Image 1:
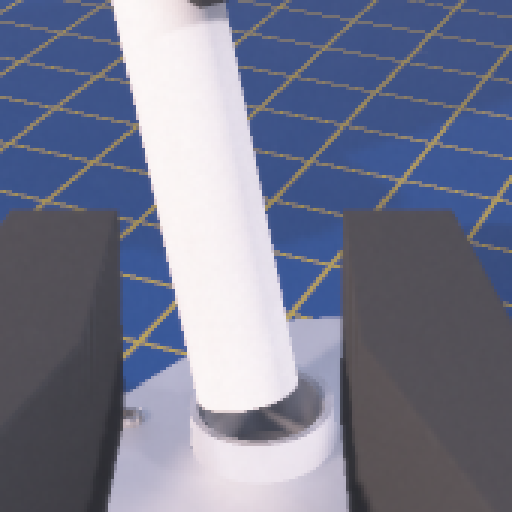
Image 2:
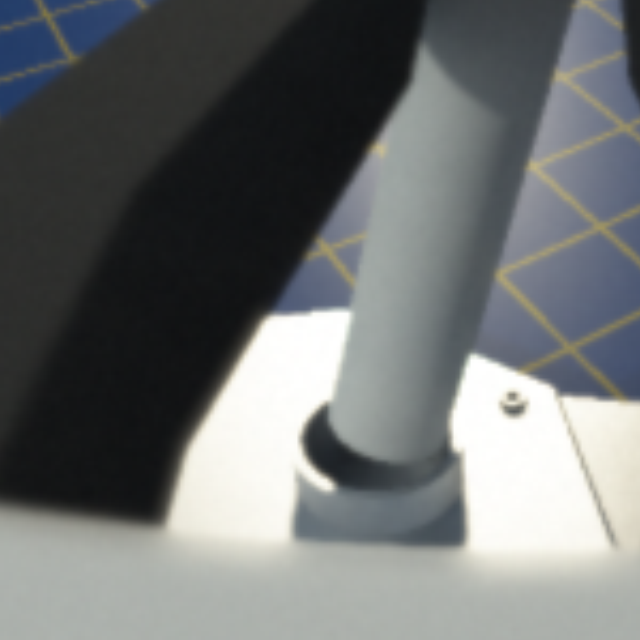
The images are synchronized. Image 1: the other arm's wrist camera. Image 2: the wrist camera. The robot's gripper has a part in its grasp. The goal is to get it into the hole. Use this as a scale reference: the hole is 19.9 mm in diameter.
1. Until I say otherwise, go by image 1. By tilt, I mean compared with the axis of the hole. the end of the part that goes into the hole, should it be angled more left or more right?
left
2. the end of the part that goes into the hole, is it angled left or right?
right
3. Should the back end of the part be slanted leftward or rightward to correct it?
It should be slanted rightward.
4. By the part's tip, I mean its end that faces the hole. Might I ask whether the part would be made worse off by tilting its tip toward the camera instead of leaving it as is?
Yes
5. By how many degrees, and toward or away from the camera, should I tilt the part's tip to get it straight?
12 degrees, away from the camera.
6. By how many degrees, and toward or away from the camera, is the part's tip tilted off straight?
12 degrees, toward the camera.
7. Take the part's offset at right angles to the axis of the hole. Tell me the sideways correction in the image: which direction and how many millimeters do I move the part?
Right, 2.2 mm
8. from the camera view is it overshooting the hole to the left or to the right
to the left
